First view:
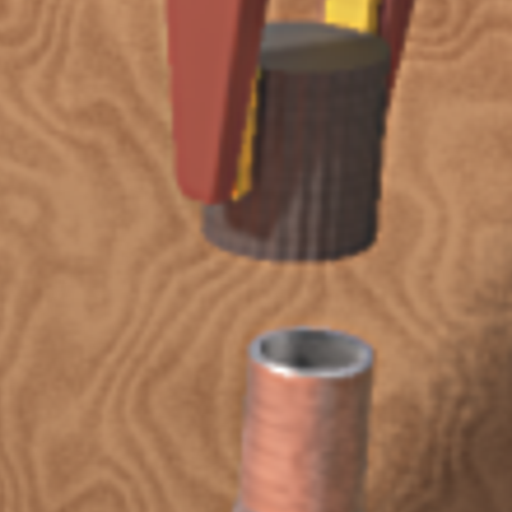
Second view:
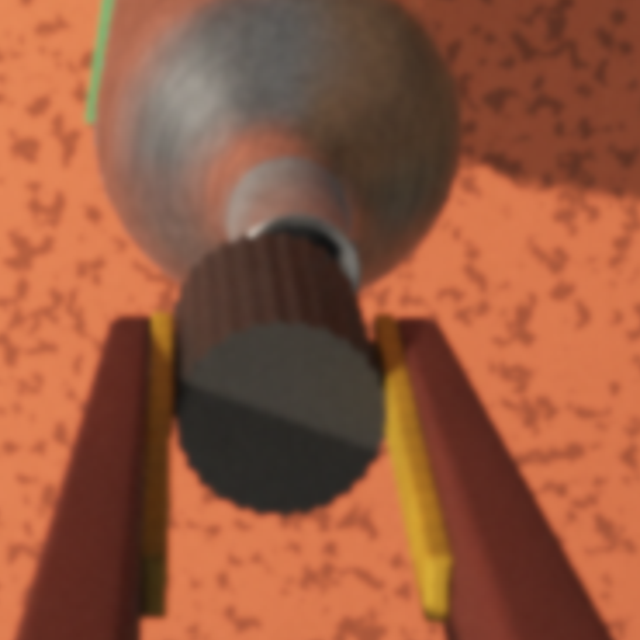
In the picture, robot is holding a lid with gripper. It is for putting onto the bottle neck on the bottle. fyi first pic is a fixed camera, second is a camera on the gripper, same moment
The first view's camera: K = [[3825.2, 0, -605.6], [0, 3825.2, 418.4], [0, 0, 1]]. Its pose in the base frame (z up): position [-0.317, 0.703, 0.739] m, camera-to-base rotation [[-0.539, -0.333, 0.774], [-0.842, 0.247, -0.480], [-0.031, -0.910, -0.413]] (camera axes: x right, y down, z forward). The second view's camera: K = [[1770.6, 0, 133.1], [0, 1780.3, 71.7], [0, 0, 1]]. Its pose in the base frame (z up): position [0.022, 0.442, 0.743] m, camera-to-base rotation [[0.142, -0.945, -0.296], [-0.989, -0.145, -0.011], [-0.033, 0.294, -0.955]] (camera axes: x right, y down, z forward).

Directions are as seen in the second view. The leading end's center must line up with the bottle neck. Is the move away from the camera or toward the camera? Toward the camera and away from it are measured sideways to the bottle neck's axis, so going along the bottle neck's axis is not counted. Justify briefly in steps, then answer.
The second view: leading end at (266, 321), bottle neck at (296, 275)
The first view: leading end at (289, 234), bottle neck at (312, 350)
Let g be the gap along the axis, d the offset away from the second view's camera, and s the offset to the right in the second view
s ≈ -3.5 mm
In the second view it looks 4.0 mm out along the axis: 0.4 g + 0.91 d + 0.02 s = 4.0
In the first view it looks 12.1 mm out along the axis: 0.92 g - 0.18 d + 0.35 s = 12.1
Solving: g = 14.1 mm, d = -1.7 mm
Answer: Away
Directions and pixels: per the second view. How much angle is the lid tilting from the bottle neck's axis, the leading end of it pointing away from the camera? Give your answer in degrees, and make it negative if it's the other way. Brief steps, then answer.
Leading end at (266, 321)
20 mm back along its center line: (280, 417)
If it were straight, that would be at (275, 421)
The difference has a component of 4.1 px toward the camera
At about 10.6 px/mm, that's 4.1 / 10.6 = 0.4 mm
Its back end leans asin(0.4 / 20) = 1° that way, so its leading end points away from the camera
Answer: 1
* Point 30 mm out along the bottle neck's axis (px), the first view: (331, 86)
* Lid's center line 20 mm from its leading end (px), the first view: (300, 52)
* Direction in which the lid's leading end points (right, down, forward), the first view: [0.03, 0.92, 0.39]
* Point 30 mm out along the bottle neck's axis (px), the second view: (315, 413)
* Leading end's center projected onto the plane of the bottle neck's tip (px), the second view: (261, 262)
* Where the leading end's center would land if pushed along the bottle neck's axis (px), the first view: (280, 356)
